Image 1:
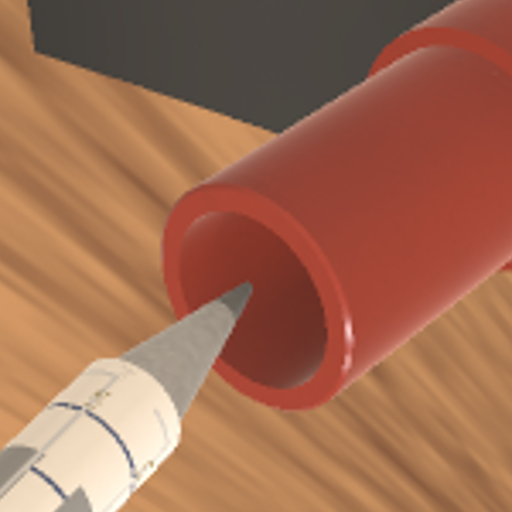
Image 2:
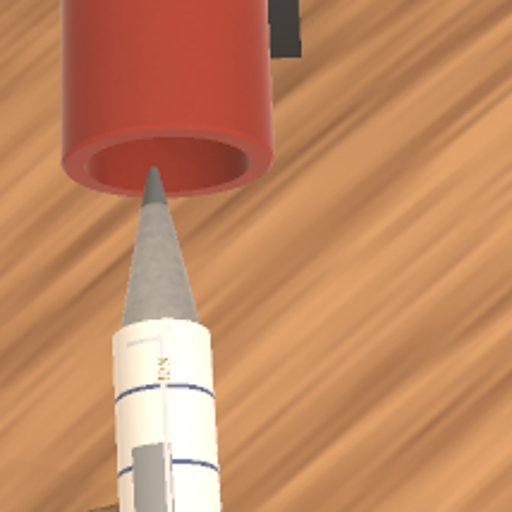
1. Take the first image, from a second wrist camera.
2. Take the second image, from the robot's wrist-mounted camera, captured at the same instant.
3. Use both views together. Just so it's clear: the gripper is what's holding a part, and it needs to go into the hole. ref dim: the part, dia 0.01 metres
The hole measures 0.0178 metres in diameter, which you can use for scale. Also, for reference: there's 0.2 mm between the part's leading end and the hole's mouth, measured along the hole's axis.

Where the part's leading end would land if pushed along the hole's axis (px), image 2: (152, 167)
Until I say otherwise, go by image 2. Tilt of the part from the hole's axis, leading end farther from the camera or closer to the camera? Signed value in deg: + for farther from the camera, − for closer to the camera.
+10
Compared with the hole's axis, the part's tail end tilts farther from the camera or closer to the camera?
Closer
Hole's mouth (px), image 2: (167, 166)
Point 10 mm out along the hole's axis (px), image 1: (179, 350)
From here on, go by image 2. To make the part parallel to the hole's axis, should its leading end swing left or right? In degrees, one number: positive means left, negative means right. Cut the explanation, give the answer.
-1
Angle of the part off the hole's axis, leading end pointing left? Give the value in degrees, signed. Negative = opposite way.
+1
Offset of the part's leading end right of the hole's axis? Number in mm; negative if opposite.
-2
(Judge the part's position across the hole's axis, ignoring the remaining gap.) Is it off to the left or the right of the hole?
left
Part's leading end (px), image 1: (248, 286)
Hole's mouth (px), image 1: (250, 301)
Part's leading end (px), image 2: (152, 169)
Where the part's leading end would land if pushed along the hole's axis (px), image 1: (250, 285)
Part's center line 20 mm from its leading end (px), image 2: (161, 338)
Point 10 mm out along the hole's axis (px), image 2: (170, 254)
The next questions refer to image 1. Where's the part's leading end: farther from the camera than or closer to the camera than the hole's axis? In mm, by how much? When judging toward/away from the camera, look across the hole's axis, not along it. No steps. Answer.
1 mm closer
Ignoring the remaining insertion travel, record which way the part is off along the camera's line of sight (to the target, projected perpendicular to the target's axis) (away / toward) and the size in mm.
Toward, 1 mm
